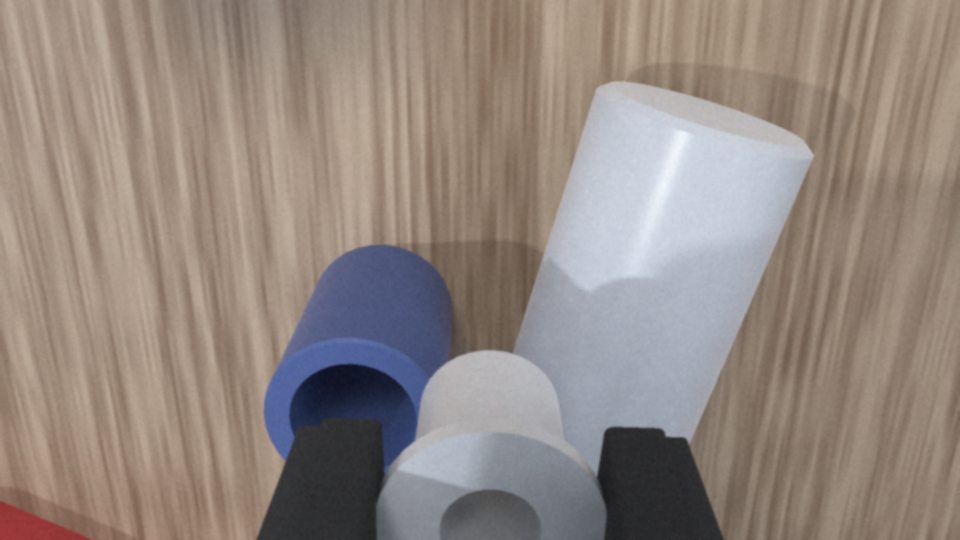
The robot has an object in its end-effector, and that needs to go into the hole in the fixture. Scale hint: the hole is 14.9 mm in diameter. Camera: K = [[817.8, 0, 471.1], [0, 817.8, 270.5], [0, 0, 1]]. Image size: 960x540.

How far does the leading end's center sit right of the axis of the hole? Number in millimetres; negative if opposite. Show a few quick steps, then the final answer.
Leading end at [489, 412], hole at [353, 419]
Gap along the axis ≈ 6.9 mm
Pushed straight in, it lands at [489, 379]
Its miss has a component of 129.1 px right
Scale that way ≈ 8.71 px/mm
Offset = 129.1 / 8.71 = 14.8 mm
=> 14.8

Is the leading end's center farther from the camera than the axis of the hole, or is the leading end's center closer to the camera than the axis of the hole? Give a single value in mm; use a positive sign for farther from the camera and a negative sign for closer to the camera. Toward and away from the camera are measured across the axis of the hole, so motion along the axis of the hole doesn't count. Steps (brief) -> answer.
Leading end at [489, 412], hole at [353, 419]
Gap along the axis ≈ 6.9 mm
Pushed straight in, it lands at [489, 379]
Its miss has a component of 58.5 px closer to the camera
Scale that way ≈ 7.51 px/mm
Offset = 58.5 / 7.51 = 7.8 mm
=> -7.8

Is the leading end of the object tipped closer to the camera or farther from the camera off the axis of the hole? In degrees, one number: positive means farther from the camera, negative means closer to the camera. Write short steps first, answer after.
Leading end at [489, 412]
10 mm back along its center line: [489, 469]
If it were straight, that would be at [489, 469]
The difference has a component of 0.0 px farther from the camera
At about 8.86 px/mm, that's 0.0 / 8.86 = 0.0 mm
Its rear end leans asin(0.0 / 10) = 0° that way
=> 0

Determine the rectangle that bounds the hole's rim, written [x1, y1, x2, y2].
[289, 363, 416, 472]

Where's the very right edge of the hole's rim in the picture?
[416, 428]
